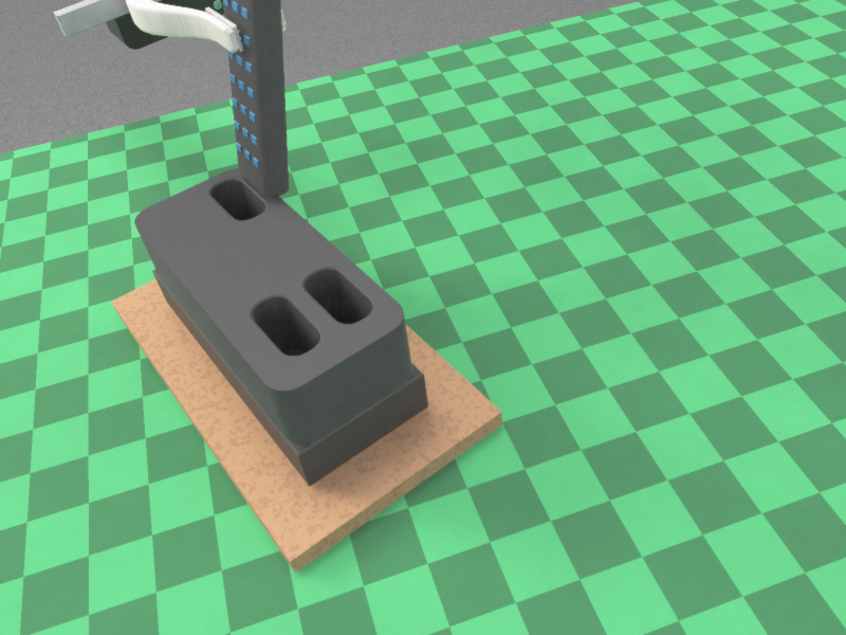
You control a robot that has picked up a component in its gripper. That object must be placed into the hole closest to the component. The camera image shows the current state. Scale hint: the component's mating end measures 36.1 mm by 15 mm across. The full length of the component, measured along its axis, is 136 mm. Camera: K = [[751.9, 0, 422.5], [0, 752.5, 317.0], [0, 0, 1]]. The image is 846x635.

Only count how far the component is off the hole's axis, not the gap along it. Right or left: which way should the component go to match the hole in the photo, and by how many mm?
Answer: Left, 15 mm
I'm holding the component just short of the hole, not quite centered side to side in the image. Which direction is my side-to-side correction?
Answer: Leftward.
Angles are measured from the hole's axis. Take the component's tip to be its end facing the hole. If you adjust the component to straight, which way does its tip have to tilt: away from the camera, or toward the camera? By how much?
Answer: Away from the camera, 3 degrees
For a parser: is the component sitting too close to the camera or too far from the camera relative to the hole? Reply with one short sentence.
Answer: It is too far from the camera.
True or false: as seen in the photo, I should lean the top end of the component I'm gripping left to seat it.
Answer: True
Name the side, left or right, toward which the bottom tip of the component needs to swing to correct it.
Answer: right
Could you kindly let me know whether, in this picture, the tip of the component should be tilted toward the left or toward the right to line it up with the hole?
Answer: The tip should be tilted toward the right.
